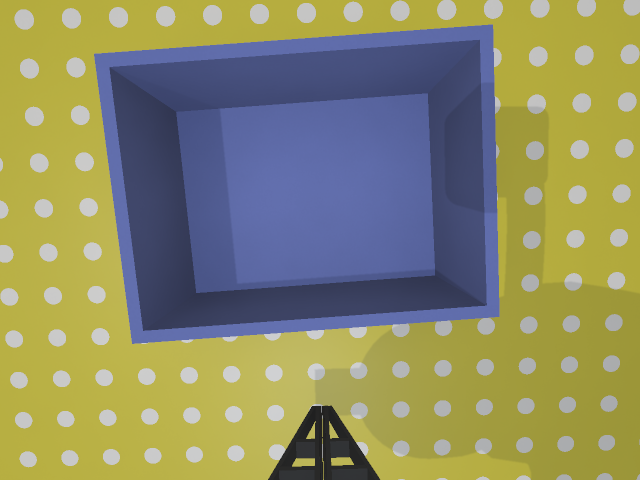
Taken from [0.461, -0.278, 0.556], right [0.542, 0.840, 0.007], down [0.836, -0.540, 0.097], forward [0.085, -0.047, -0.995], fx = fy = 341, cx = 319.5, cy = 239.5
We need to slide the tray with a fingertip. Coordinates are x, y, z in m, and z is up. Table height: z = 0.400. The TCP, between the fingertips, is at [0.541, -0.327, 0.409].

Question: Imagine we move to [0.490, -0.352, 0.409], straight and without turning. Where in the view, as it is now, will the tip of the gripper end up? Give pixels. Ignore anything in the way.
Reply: [213, 351]

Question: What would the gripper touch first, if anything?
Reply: Nothing

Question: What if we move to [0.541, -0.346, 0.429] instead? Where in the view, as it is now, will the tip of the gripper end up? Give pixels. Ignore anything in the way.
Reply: [282, 468]
